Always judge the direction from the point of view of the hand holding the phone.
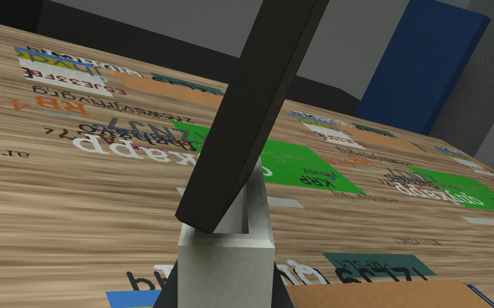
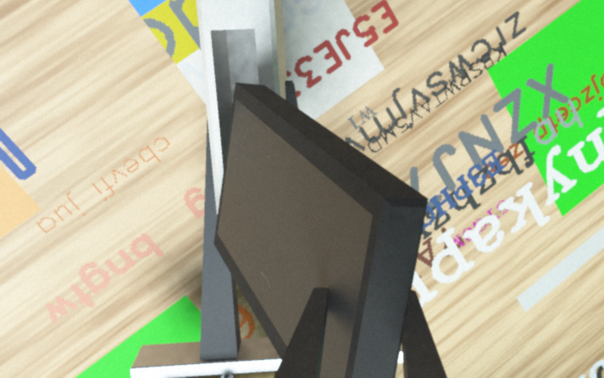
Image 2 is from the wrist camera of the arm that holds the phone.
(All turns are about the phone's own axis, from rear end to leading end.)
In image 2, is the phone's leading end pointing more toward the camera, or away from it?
Away
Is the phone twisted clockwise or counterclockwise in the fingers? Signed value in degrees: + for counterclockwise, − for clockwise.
-8
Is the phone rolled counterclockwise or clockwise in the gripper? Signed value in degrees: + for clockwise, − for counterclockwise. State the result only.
8
